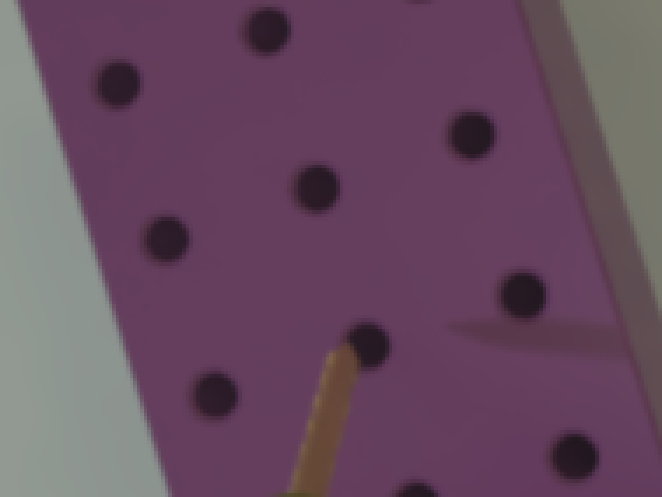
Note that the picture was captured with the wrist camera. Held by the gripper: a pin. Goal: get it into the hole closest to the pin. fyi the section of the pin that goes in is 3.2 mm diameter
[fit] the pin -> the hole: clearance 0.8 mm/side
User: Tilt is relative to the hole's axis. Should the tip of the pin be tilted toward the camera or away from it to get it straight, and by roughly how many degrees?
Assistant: Toward the camera, 6°
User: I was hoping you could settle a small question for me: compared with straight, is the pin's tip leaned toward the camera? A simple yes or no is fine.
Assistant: No
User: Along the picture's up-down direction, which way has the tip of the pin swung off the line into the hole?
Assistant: Upward
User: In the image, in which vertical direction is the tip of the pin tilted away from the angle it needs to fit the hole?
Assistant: Up
